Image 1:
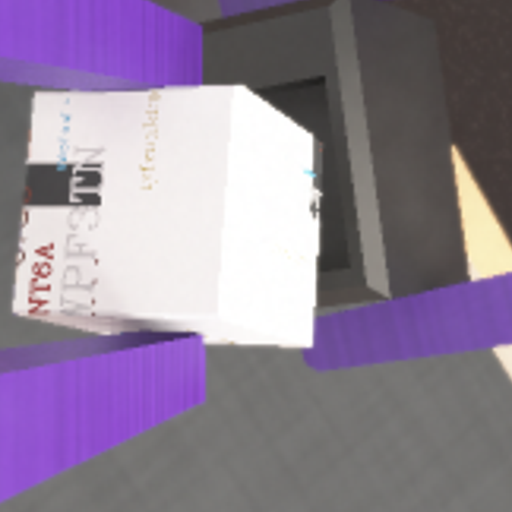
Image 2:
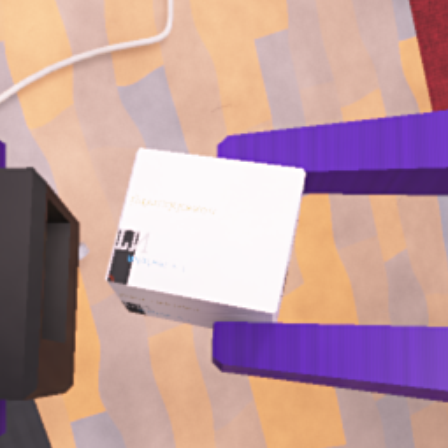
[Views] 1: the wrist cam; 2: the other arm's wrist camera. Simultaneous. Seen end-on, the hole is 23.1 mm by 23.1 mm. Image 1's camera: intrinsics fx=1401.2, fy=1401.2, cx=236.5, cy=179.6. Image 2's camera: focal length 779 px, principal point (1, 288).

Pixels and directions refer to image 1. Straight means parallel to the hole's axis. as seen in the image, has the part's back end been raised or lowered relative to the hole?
it's been raised.
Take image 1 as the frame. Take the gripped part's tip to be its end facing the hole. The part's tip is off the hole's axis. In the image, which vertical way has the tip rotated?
Down
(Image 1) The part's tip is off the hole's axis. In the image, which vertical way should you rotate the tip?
Up
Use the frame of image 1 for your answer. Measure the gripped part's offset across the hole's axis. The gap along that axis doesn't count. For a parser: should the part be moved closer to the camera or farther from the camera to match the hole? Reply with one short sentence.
It should be moved farther from the camera.
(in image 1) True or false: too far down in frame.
True
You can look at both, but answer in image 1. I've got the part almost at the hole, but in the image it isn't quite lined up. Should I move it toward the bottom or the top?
top
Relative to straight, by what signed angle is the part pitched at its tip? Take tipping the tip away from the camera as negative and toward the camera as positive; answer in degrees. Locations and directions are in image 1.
-4°
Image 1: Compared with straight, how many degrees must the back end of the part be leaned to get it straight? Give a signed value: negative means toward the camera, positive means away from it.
+4°
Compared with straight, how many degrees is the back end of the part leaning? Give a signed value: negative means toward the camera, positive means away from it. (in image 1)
-4°
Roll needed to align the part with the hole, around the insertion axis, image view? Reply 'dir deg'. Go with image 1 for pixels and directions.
ccw 8
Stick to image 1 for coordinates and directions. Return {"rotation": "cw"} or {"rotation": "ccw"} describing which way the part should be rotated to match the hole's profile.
{"rotation": "ccw"}
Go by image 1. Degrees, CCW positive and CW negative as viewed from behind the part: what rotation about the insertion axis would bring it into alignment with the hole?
8°
